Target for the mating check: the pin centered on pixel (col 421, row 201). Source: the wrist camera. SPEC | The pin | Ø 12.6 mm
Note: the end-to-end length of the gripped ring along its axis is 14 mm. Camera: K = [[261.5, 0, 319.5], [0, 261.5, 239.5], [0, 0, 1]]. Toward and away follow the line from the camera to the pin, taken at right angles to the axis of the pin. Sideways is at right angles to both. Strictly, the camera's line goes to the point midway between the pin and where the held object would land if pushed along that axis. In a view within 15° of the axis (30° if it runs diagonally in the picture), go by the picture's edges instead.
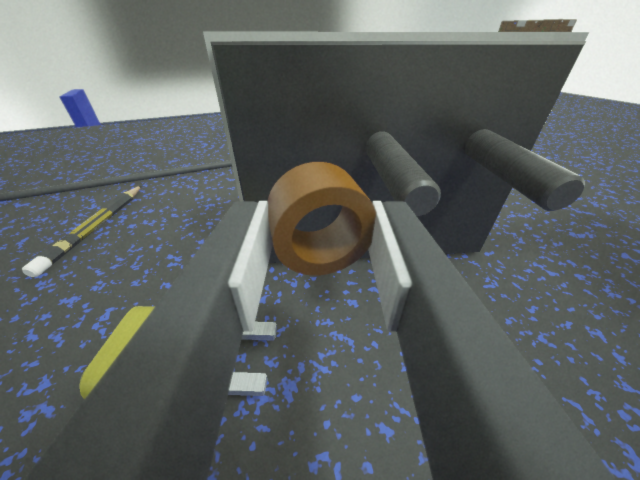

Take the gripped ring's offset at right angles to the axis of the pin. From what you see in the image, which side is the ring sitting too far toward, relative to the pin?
The left
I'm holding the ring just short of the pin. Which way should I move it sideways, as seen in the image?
Right.
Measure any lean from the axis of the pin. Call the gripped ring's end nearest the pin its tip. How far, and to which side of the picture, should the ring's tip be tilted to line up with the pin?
9.2° to the right
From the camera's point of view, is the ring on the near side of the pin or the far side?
The near side.
